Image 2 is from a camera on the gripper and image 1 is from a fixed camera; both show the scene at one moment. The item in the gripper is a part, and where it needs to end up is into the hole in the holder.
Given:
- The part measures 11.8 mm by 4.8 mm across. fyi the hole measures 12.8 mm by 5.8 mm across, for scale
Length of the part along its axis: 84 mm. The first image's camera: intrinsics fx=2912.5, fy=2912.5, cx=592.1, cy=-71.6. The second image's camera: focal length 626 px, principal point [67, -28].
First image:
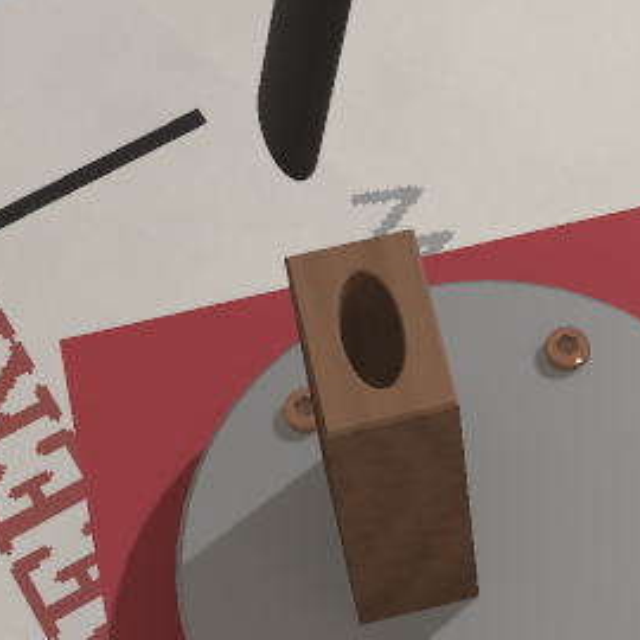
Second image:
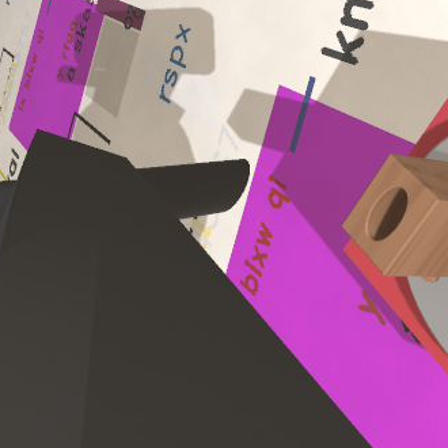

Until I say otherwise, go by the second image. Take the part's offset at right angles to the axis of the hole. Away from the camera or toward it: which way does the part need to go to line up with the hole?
toward
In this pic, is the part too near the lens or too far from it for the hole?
Too far
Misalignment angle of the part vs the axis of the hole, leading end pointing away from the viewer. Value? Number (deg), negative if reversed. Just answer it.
10
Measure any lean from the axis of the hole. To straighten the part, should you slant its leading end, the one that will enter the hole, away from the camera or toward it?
toward
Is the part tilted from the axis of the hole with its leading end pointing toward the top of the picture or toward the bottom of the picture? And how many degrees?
Up, 8 degrees
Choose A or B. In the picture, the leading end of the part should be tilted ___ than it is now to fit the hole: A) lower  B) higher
A
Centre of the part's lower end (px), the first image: [288, 123]
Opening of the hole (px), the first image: [369, 328]
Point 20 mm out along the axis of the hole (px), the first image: [353, 219]
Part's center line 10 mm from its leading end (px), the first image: [302, 51]
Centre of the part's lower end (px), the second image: [232, 185]
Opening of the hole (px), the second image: [385, 213]
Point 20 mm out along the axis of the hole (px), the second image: [315, 208]
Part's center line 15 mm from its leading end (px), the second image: [175, 193]
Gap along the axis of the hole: 37.4 mm
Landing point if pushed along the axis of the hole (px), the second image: [371, 197]
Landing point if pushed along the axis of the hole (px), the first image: [326, 337]
